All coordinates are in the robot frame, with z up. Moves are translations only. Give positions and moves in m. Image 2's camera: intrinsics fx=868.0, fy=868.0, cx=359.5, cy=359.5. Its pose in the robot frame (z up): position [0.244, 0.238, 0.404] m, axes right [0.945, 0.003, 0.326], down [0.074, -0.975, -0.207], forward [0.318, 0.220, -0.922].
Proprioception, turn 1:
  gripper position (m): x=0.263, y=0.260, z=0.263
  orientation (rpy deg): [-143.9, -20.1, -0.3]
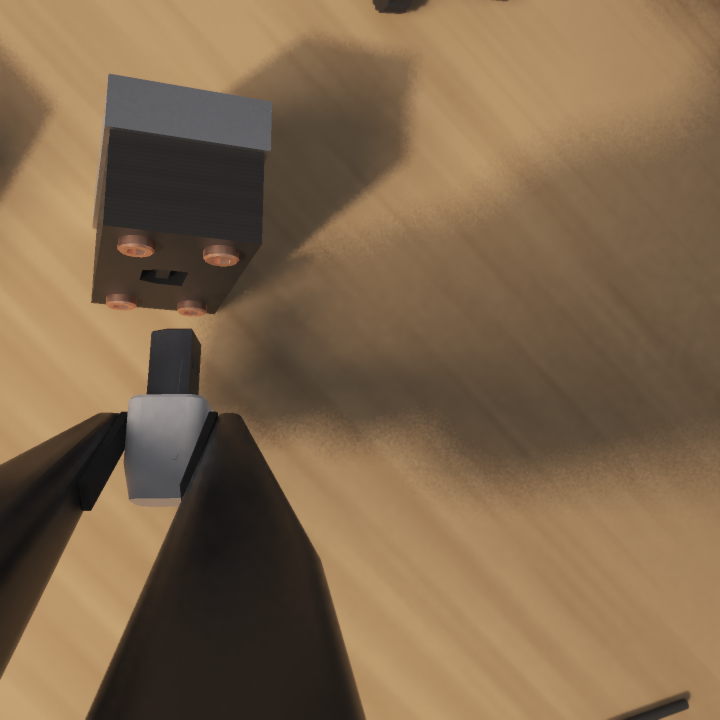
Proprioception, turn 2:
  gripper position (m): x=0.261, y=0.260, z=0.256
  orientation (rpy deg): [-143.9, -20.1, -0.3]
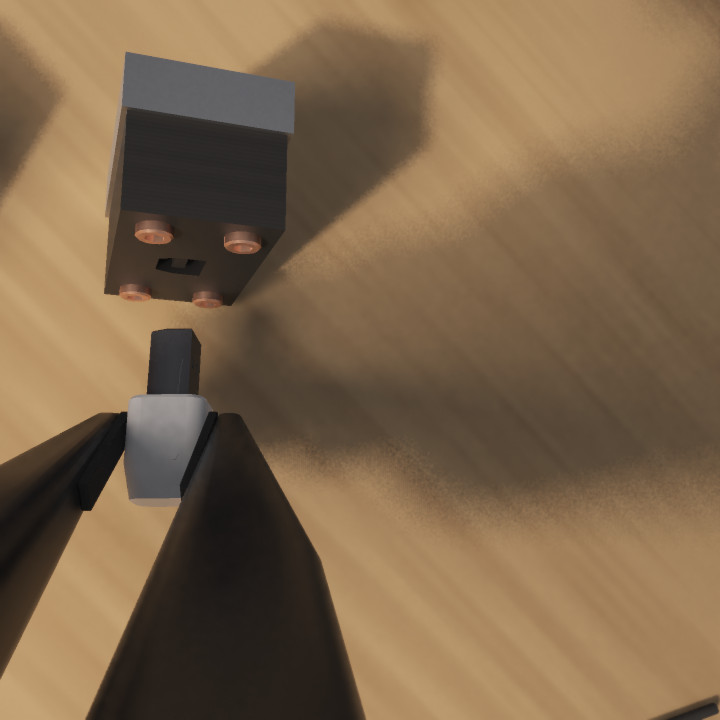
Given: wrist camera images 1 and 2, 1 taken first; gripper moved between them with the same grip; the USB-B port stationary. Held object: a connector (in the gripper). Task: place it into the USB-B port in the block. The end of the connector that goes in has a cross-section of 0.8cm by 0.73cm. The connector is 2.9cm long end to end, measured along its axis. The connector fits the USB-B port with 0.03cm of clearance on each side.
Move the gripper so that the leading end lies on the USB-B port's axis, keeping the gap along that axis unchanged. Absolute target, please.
x=0.261, y=0.260, z=0.260
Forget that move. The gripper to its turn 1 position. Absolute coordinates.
x=0.263, y=0.260, z=0.263
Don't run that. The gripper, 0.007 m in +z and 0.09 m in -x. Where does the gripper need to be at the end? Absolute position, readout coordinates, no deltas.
x=0.171, y=0.260, z=0.263
